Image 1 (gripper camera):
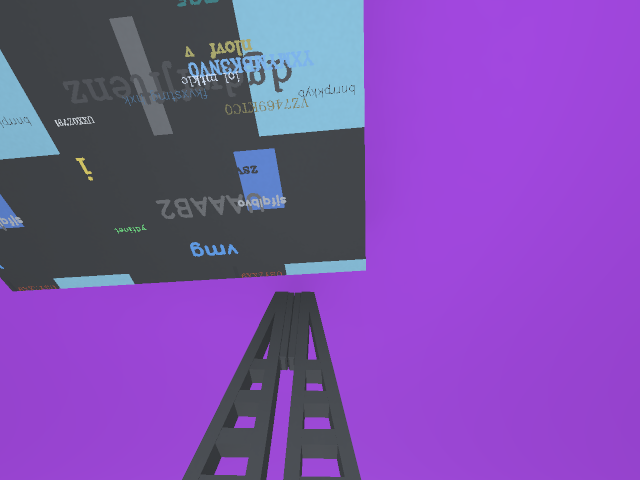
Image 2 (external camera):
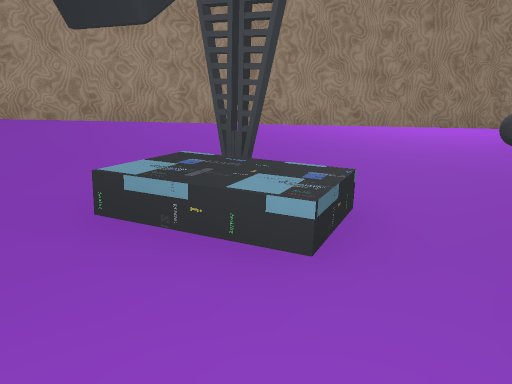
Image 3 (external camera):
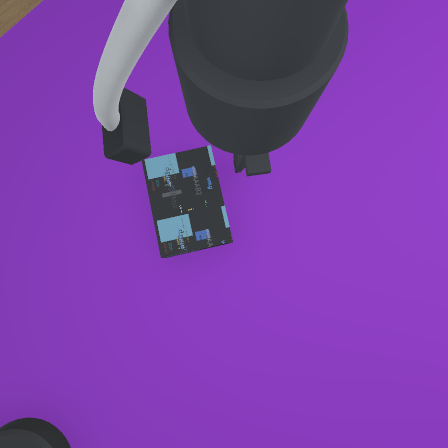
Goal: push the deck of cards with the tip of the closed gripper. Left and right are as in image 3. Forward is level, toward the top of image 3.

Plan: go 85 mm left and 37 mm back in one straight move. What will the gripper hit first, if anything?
The deck of cards
